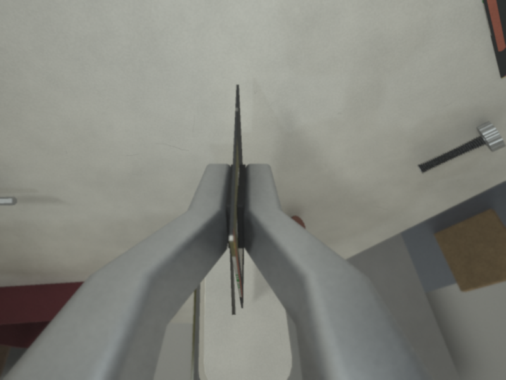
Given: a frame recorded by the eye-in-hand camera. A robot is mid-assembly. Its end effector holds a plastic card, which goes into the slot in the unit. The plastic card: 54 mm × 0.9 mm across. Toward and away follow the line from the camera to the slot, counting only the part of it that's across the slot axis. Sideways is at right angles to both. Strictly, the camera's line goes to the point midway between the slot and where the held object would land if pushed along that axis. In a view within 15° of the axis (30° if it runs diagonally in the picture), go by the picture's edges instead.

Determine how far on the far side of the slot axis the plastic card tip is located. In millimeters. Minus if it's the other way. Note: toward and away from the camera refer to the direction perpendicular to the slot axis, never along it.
+2.7

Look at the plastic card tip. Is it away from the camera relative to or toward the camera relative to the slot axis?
away

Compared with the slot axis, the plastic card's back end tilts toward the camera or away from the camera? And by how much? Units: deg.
toward, 8°

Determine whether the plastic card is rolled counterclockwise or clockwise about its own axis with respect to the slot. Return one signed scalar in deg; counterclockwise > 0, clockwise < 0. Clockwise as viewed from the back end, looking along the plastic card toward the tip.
-4
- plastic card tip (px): (243, 254)
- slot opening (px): (231, 261)
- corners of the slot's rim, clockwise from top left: (228, 218), (231, 218), (235, 313), (231, 313)
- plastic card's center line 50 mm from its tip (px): (239, 209)
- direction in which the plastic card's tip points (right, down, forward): [0.00, 0.53, 0.85]
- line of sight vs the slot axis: 23°
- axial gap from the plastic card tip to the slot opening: 8.7 mm
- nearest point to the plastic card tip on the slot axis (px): (234, 255)
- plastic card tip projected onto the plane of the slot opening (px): (240, 260)
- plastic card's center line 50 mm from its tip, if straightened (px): (266, 204)
